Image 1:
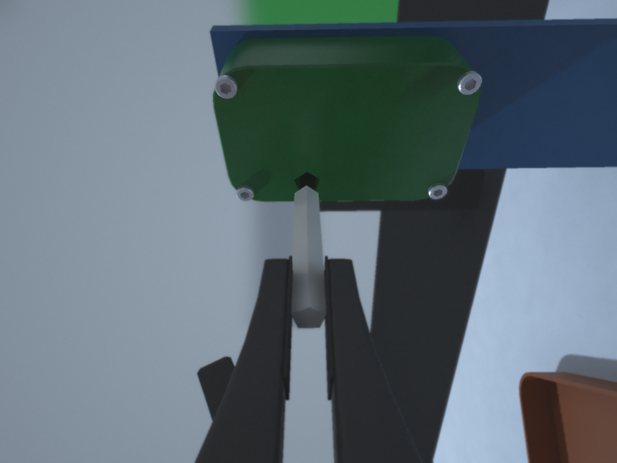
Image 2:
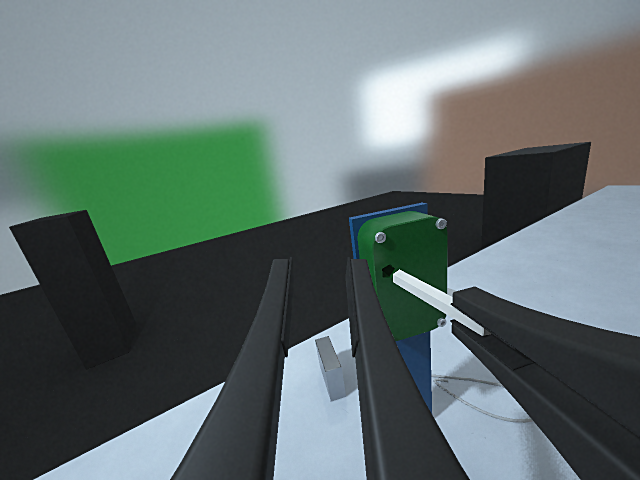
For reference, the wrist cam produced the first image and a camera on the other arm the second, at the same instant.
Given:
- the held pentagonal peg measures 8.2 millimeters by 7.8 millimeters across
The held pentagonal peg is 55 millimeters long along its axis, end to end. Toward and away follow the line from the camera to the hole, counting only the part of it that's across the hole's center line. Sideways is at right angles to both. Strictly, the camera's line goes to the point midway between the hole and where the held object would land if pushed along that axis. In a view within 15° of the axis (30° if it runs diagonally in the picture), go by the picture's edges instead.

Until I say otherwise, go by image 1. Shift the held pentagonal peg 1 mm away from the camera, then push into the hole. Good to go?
No. Tilt the held pentagonal peg's tail end 10 degrees away from the camera, pivoting on its tip. Then make that move, and slide it straight in.
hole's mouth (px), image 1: (307, 183)
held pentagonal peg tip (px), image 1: (306, 195)
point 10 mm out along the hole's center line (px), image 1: (307, 201)
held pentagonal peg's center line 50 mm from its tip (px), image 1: (308, 302)
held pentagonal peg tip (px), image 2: (397, 276)
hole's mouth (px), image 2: (388, 271)
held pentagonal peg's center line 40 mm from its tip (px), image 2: (456, 309)
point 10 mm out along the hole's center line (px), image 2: (396, 278)
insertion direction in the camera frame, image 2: [-0.23, -0.26, 0.94]
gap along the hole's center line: 9 mm
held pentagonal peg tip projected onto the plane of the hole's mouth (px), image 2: (390, 270)
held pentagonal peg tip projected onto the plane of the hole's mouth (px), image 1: (306, 180)
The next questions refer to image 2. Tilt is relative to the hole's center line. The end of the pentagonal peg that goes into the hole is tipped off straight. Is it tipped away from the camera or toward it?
toward
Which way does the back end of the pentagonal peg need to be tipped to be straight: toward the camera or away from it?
The back end needs to be tipped toward the camera.
